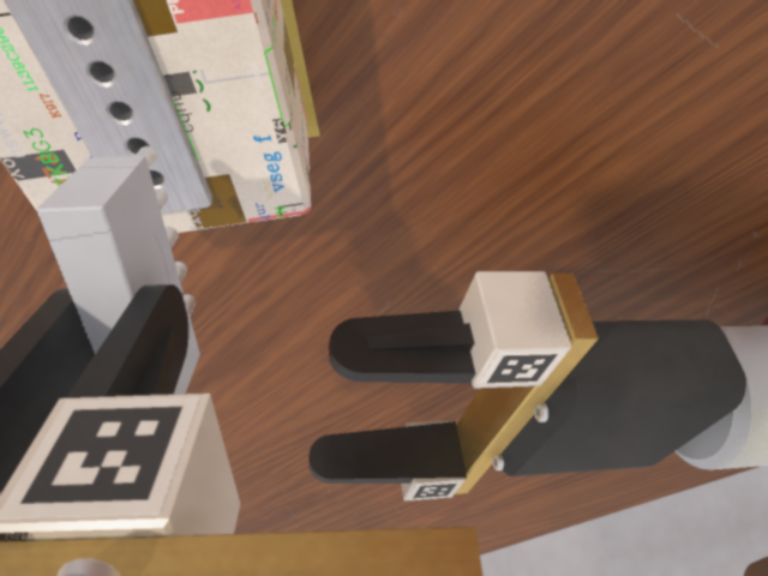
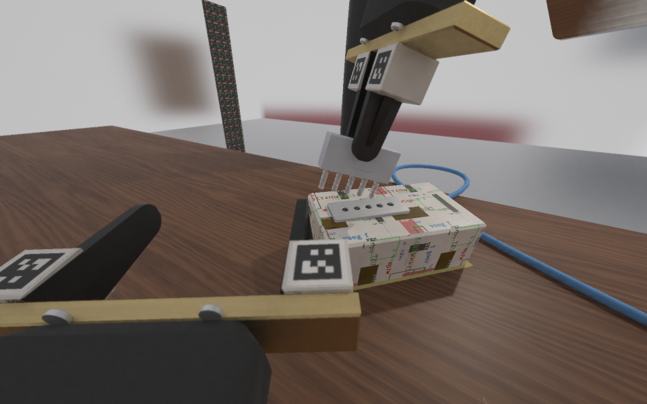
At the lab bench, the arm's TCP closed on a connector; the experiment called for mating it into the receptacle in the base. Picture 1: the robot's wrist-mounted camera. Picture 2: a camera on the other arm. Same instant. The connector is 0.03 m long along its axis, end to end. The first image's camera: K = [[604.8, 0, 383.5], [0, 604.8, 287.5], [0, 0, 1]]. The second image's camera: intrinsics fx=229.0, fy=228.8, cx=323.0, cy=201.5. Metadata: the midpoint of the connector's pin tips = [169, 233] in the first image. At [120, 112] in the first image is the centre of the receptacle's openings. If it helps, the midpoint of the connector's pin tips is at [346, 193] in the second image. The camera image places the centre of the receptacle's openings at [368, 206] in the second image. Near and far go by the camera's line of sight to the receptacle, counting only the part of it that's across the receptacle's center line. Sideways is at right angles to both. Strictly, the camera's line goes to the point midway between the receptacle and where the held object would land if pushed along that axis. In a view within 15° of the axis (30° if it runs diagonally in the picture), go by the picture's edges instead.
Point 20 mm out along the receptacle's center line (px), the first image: [99, 181]
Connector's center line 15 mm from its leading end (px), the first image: [145, 275]
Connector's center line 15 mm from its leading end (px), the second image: [355, 169]
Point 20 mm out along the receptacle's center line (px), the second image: [373, 179]
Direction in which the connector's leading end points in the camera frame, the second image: [-0.28, 0.88, 0.39]
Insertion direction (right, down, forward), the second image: [-0.05, 0.84, 0.53]
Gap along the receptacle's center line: 14.6 mm
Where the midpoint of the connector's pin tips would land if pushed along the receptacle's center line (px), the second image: [344, 213]
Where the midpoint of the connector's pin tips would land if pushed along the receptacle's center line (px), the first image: [178, 185]
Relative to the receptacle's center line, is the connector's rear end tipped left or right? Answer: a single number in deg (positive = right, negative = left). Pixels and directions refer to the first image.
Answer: -12
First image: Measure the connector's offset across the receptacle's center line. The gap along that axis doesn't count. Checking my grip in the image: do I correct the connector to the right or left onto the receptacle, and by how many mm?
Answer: Left, 13.2 mm
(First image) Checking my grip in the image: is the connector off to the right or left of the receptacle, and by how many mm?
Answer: Right, 13.2 mm
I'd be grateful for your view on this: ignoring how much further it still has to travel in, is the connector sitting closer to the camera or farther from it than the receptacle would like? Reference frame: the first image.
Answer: farther
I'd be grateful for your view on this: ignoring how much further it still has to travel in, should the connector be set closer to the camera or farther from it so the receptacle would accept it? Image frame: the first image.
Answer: closer
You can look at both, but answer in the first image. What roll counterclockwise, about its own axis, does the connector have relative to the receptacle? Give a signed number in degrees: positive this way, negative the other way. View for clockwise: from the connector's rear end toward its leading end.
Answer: -4
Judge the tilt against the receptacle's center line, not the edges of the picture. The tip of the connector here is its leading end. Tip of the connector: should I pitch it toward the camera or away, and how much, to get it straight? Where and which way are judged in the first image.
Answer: Toward, 11°
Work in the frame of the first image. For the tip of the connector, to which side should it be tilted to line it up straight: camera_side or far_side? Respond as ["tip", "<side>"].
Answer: ["tip", "camera_side"]
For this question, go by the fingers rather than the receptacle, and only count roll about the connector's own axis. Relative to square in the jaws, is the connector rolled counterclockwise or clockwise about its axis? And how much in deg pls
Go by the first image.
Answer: 0°
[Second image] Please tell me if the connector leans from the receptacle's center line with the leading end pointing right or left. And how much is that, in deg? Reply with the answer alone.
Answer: 12° left
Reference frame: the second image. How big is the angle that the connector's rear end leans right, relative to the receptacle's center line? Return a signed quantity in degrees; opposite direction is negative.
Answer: 12
